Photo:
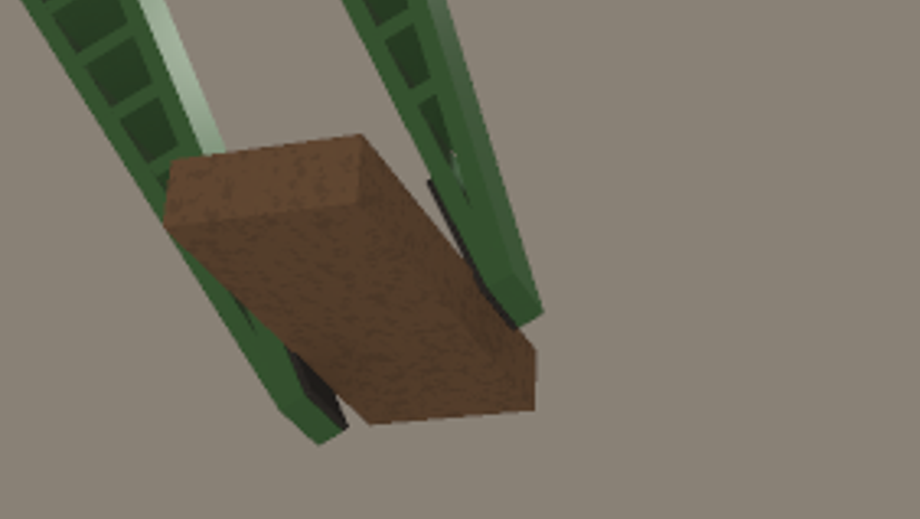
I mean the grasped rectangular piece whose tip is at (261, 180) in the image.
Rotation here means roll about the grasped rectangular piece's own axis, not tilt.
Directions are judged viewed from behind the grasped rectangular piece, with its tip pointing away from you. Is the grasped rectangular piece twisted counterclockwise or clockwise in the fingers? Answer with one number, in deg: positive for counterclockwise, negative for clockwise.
26.8

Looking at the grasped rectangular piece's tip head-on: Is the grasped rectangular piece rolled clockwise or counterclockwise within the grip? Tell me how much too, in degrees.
clockwise, 26.8°

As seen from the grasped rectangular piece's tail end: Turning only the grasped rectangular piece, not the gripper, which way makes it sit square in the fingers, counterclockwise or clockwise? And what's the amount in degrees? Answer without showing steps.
clockwise, 26.8°

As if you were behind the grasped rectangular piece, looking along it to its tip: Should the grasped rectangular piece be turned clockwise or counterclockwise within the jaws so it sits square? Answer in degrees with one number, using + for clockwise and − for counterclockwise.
26.8
